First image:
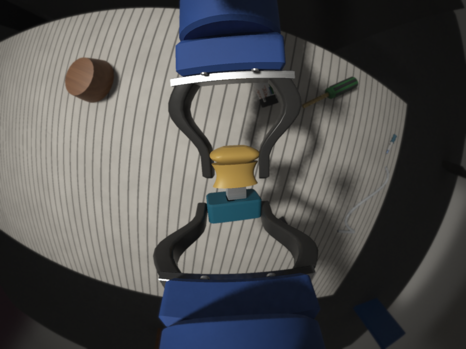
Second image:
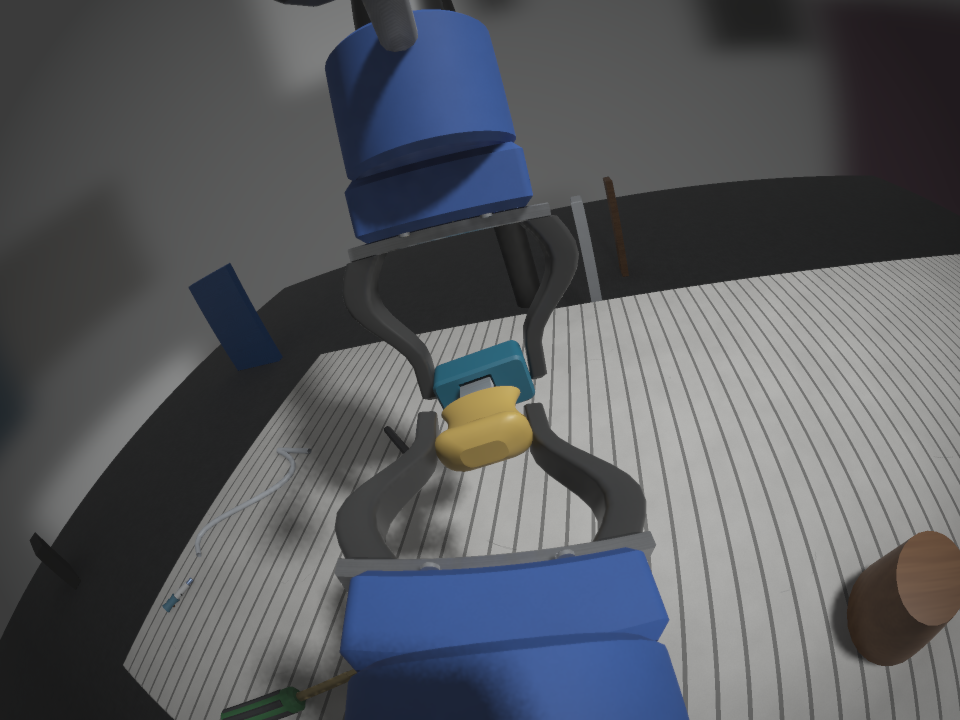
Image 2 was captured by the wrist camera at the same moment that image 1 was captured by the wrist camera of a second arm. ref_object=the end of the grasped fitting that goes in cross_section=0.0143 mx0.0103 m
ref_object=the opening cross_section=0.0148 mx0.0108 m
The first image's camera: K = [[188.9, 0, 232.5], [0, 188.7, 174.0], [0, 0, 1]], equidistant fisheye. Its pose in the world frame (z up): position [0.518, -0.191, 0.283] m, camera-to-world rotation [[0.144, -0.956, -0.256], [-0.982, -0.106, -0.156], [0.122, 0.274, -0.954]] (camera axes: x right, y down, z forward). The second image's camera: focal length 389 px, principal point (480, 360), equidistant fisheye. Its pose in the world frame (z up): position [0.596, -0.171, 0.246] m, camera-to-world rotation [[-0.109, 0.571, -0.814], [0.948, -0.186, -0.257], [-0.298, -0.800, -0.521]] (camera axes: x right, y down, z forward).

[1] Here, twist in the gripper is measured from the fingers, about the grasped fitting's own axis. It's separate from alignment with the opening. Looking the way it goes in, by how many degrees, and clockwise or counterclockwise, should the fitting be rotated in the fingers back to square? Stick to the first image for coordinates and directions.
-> It should be rotated 18° clockwise back to square.

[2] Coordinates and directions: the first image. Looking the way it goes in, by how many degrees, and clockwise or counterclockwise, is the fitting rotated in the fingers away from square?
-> It's rotated 18° counterclockwise away from square.

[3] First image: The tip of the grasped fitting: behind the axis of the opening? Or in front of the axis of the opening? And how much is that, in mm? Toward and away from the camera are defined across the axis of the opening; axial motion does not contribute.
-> 0.0 mm

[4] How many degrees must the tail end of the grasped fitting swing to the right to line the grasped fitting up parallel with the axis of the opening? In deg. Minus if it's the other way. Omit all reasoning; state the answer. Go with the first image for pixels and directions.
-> -1

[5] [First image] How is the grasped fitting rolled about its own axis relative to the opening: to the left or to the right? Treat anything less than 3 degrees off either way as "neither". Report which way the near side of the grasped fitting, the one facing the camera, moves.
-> neither

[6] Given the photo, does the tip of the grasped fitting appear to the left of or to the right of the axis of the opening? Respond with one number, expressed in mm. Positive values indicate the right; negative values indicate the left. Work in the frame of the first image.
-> -0.2
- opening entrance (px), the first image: (236, 197)
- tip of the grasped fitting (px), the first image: (235, 196)
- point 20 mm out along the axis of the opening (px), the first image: (235, 173)
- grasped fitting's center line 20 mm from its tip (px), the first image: (235, 172)
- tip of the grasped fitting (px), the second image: (478, 390)
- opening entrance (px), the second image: (478, 389)
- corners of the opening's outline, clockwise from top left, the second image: (458, 385), (490, 374), (497, 393), (467, 403)
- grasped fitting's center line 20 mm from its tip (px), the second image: (481, 418)
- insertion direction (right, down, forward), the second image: [-0.06, -0.49, 0.87]
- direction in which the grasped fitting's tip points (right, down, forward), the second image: [-0.05, -0.52, 0.86]
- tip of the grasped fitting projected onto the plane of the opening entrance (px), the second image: (478, 389)
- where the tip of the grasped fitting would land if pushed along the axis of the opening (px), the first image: (236, 197)
